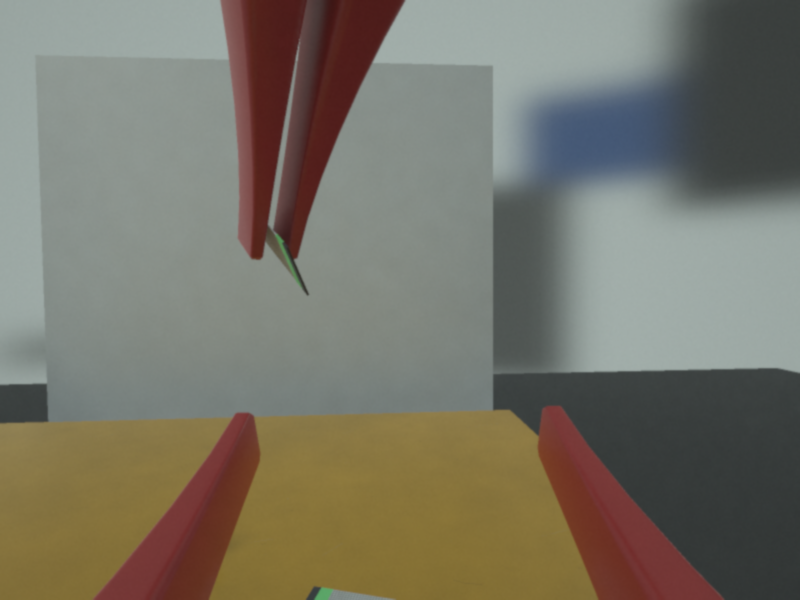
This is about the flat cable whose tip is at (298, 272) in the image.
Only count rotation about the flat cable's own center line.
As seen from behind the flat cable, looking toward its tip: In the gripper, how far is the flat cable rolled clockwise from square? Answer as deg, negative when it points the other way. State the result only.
31
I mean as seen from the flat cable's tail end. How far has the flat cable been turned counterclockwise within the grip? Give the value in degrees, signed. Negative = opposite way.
-31
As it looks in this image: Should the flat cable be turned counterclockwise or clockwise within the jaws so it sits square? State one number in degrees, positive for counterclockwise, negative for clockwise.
-31
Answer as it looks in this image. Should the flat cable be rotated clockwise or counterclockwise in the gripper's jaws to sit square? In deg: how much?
clockwise, 31°
